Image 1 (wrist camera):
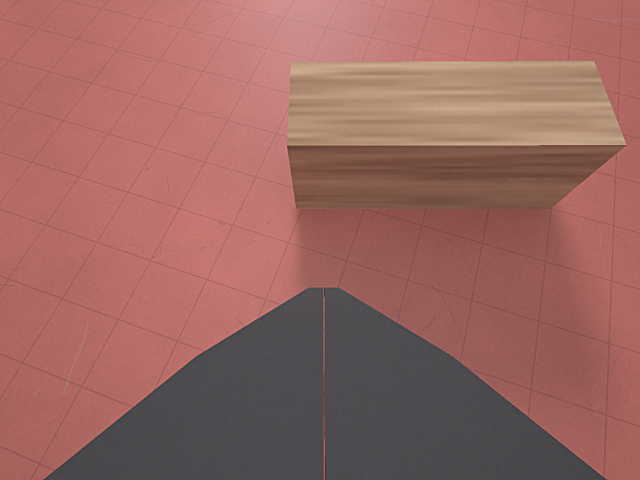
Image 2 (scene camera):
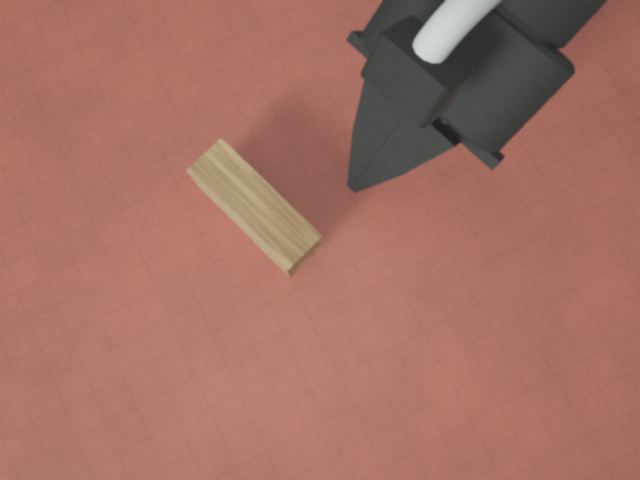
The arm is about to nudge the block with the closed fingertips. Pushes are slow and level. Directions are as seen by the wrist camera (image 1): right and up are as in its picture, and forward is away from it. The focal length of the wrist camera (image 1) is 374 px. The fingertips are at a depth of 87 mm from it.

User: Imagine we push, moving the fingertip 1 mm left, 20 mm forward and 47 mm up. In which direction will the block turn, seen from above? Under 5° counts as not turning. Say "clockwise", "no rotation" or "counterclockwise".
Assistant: clockwise

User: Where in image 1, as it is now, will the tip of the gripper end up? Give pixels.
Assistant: [318, 118]

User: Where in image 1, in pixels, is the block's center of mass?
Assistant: [431, 141]

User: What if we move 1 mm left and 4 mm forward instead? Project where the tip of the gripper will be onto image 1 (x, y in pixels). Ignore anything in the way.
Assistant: [320, 292]

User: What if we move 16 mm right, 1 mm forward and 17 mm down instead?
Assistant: [390, 365]

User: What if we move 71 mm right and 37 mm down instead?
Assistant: [629, 454]
